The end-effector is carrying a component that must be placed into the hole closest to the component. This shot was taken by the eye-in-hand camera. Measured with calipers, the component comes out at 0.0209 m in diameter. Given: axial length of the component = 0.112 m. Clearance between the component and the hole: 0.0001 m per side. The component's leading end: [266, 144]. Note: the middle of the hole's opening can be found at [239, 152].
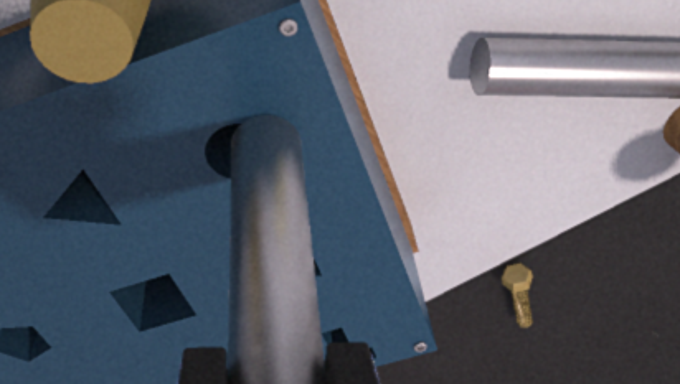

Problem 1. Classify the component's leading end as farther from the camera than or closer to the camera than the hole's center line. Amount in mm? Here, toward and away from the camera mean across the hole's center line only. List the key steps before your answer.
Tip at [266, 144], hole at [239, 152]
Gap along the axis ≈ 1.0 mm
Pushed straight in, it lands at [266, 142]
Its miss has a component of 9.4 px closer to the camera
Scale that way ≈ 2.69 px/mm
Offset = 9.4 / 2.69 = 3.5 mm
Answer: Closer, 3.5 mm
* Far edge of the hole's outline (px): [240, 179]
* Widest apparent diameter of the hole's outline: 70 px
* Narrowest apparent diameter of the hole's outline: 56 px
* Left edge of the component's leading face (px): [231, 145]
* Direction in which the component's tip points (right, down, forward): [-0.04, -0.62, 0.78]
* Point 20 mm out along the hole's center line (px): [239, 194]
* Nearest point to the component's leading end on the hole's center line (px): [239, 154]
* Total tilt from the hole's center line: 0 degrees
